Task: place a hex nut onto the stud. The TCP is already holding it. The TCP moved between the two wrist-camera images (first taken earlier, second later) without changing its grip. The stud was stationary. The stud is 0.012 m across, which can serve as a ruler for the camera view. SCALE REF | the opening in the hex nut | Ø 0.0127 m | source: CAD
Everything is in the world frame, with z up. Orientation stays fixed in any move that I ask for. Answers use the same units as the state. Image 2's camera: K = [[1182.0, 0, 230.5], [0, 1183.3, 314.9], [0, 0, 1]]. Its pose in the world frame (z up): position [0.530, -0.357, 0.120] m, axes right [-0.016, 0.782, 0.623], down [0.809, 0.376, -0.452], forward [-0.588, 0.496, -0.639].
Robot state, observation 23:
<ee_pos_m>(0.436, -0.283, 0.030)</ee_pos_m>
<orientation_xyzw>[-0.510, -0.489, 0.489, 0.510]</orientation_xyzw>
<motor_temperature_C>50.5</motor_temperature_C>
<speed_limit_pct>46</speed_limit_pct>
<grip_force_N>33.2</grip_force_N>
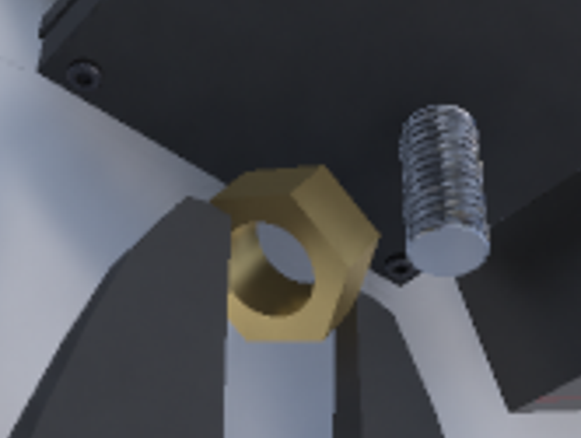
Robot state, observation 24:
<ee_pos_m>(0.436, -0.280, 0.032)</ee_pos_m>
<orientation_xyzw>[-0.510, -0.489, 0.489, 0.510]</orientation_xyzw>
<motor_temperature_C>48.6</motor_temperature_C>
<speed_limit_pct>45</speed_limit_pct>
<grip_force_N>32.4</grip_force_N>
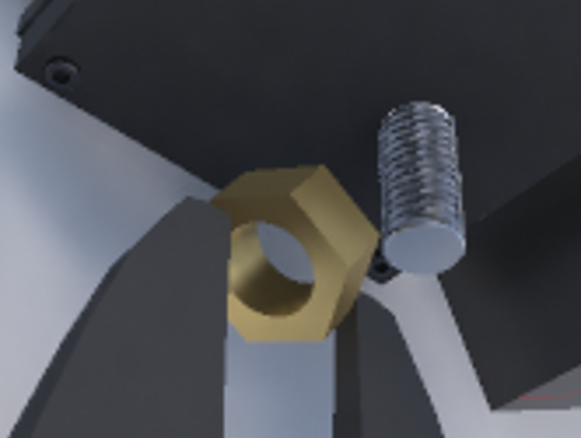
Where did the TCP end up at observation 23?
(0.436, -0.283, 0.030)
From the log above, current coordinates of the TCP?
(0.436, -0.280, 0.032)
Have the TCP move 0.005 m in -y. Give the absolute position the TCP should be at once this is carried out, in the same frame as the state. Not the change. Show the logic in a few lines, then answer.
Now at (0.436, -0.280, 0.032)
Move by (0.000, -0.005, 0.000)
x: 0.436 + 0.000 = 0.436
y: -0.280 - 0.005 = -0.285
z: 0.032 + 0.000 = 0.032
Answer: (0.436, -0.285, 0.032)
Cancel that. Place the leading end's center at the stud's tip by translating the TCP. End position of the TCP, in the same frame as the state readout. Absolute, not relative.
(0.426, -0.256, 0.032)
